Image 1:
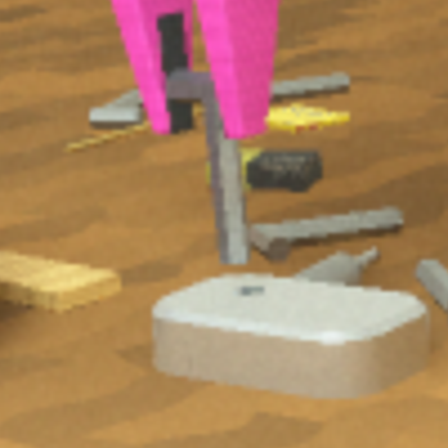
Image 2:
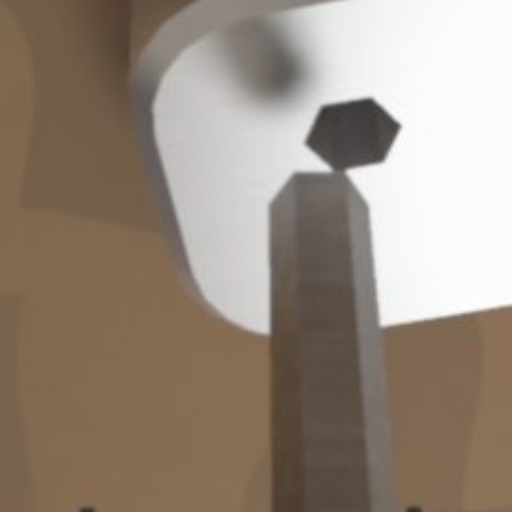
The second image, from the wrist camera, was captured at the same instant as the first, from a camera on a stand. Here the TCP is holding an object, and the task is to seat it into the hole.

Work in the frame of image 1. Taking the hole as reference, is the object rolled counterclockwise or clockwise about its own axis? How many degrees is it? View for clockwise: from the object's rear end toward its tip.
10° clockwise

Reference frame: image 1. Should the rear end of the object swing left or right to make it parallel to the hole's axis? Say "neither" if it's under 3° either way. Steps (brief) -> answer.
Tip at [235, 262]
30 mm back along its center line: [222, 137]
If it were straight, that would be at [228, 137]
The difference has a component of 5.6 px left
At about 4.24 px/mm, that's 5.6 / 4.24 = 1.3 mm
Its rear end leans asin(1.3 / 30) = 2° that way, so its tip points right
Final answer: neither

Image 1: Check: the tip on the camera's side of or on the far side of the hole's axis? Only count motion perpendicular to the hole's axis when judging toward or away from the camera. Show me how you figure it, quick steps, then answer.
Image 1: tip at [235, 262], hole at [249, 290]
Image 2: tip at [318, 200], hole at [353, 134]
Let g be the gap along the axis, d the offset away from image 1's camera, and s the offset to the right in image 1
s ≈ -2.8 mm
In image 1 it looks 7.0 mm out along the axis: 0.97 g + 0.26 d = 7.0
In image 2 it looks 4.5 mm out along the axis: 0.65 g - 0.59 d - 0.47 s = 4.5
Solving: g = 6.7 mm, d = 2.0 mm
Final answer: far side

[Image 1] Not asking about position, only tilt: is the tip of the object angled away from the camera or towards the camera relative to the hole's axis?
towards

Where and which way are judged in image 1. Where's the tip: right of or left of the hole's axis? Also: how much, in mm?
2.8 mm left
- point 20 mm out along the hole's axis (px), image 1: [244, 208]
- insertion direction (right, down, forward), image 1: [0.06, 0.92, 0.38]
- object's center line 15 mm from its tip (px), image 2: [326, 352]
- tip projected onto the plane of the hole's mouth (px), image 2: [311, 143]
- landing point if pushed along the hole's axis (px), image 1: [237, 289]

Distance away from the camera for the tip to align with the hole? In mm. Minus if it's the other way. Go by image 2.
-0.2
